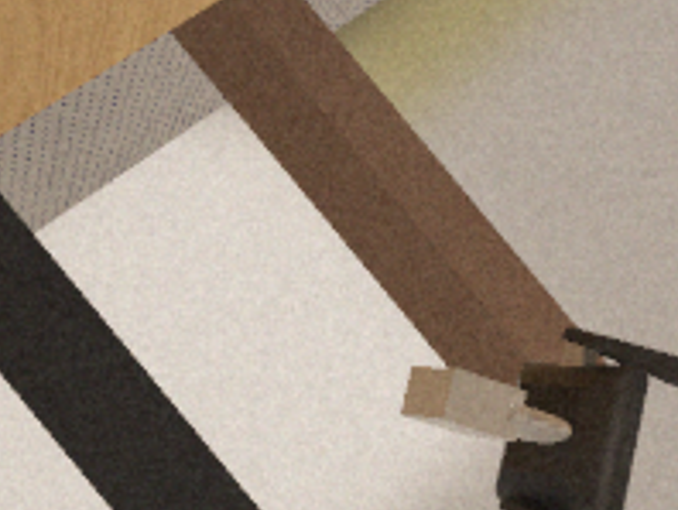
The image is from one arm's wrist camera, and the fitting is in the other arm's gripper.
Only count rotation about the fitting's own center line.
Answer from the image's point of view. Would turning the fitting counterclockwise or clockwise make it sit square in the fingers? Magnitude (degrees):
clockwise, 11°
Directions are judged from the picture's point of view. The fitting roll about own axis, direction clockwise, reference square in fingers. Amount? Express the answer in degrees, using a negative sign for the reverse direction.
-11
